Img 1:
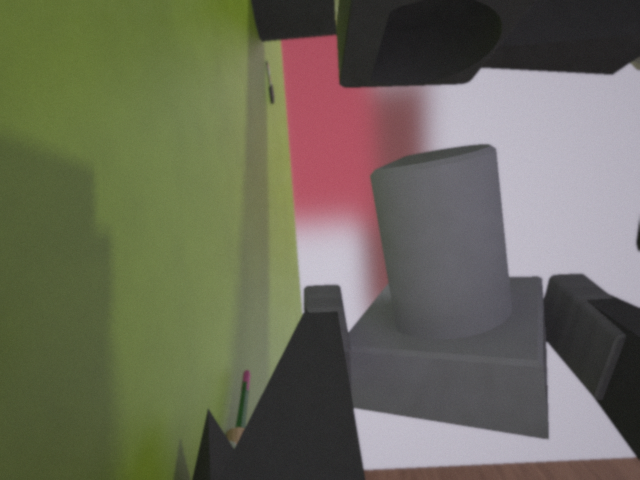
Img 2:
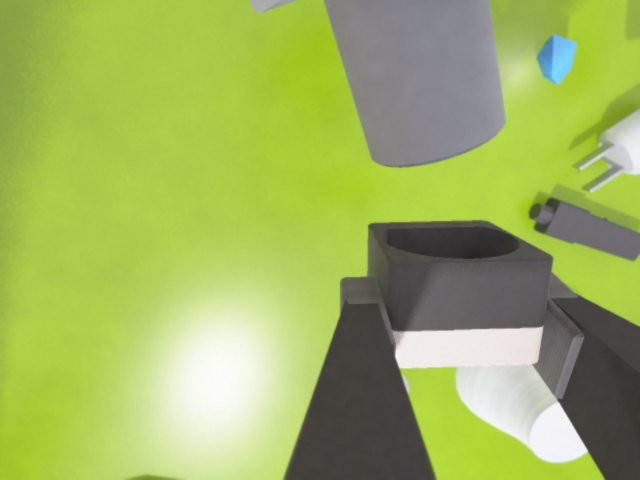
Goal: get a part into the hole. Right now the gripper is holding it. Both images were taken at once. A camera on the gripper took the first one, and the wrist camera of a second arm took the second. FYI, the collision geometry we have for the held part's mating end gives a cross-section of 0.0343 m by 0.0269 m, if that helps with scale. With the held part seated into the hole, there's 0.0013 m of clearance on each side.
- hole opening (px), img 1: (422, 49)
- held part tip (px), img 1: (423, 156)
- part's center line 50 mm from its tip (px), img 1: (448, 331)
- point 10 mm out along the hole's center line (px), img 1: (425, 87)
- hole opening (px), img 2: (447, 237)
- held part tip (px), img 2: (435, 141)
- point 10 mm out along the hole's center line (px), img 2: (449, 202)
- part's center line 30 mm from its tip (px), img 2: (407, 17)
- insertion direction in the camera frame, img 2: [0.02, 0.96, 0.28]
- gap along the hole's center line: 26.3 mm
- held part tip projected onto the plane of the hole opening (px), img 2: (429, 237)
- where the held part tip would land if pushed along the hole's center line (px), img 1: (416, 59)
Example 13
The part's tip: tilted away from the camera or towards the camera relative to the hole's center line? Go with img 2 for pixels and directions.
away
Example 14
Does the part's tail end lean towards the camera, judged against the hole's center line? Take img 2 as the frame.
yes
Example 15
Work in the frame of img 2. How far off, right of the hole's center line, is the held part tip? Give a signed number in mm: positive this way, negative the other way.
-4.7
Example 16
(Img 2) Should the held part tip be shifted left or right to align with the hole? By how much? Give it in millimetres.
right, 4.7 mm
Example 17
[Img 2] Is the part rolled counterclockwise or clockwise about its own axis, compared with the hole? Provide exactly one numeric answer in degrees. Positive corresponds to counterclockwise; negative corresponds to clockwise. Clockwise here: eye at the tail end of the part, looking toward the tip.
31.7
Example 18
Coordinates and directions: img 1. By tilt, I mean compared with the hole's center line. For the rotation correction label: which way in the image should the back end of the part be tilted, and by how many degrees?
Left, 3.6°
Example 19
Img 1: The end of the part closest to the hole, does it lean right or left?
It leans left.
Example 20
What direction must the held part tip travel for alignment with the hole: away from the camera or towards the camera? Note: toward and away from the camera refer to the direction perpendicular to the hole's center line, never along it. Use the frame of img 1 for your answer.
towards
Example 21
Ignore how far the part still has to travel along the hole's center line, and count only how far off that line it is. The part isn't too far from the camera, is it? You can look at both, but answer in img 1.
Yes, it is.
